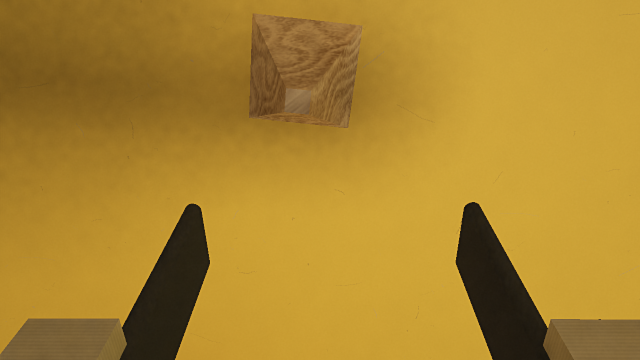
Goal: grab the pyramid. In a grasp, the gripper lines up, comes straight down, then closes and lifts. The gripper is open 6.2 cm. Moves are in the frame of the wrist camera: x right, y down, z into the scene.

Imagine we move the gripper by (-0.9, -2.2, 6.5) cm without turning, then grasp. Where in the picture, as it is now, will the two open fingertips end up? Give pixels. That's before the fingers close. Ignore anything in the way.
(225, 160) and (385, 159)

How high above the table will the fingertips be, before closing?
2.2 cm

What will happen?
The fingers miss it, and close on air.

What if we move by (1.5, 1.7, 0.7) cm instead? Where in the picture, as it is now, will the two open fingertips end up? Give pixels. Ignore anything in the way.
(270, 297) and (509, 297)

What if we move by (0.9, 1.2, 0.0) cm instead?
(240, 284) and (494, 284)

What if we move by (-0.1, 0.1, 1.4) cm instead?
(213, 234) and (439, 233)

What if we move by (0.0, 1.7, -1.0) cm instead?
(195, 317) and (472, 317)

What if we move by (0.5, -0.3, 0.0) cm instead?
(226, 225) and (479, 224)
